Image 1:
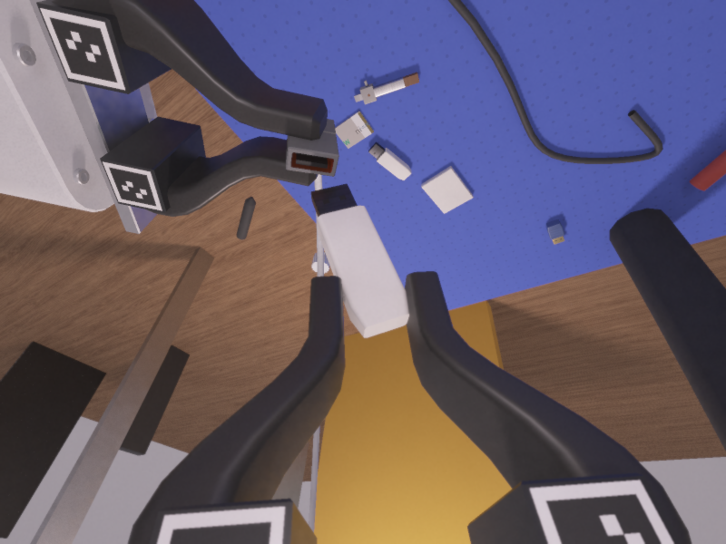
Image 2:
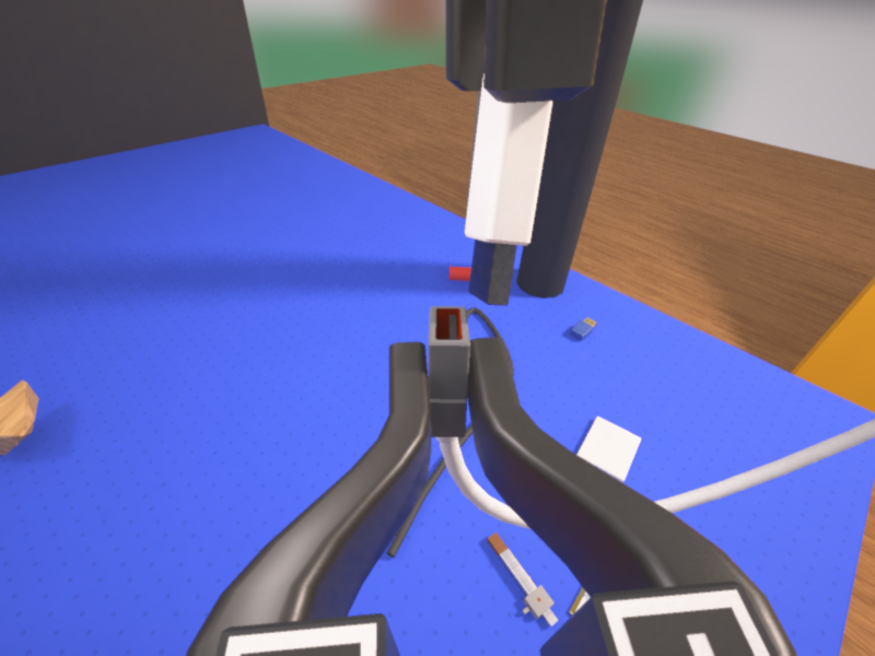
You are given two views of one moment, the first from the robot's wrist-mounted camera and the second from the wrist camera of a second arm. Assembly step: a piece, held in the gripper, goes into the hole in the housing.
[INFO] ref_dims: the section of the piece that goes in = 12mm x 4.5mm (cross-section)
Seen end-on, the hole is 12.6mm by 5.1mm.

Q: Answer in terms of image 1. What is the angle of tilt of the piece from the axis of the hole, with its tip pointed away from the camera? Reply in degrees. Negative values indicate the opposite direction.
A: -9.1
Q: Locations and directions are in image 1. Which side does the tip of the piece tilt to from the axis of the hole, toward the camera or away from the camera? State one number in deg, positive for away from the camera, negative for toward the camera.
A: -9.1
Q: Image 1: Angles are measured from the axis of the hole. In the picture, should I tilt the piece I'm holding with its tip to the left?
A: No
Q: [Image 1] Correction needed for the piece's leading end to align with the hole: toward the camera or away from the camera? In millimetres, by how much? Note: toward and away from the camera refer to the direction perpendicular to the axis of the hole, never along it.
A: Toward, 9.3 mm
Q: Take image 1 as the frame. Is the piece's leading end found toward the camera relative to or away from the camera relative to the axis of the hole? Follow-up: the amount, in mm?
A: Away, 9.3 mm
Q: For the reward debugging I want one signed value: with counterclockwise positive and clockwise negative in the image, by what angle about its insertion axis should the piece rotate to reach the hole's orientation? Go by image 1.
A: -14.1°
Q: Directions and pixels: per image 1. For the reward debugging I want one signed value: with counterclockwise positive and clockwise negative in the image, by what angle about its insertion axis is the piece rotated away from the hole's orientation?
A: 14.1°
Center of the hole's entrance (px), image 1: (312, 163)
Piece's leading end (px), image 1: (329, 192)
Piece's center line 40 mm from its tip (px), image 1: (373, 296)
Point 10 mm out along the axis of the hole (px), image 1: (313, 182)
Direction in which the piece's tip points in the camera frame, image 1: [-0.34, -0.80, 0.49]
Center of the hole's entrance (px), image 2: (448, 323)
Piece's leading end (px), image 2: (486, 299)
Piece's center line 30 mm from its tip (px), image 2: (508, 144)
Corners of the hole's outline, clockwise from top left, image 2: (436, 308), (460, 308), (462, 340), (435, 339)
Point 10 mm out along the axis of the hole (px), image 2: (449, 276)
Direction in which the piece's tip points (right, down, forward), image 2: [-0.10, 0.96, 0.26]
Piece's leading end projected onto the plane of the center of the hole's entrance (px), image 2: (486, 308)
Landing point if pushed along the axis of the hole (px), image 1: (328, 188)
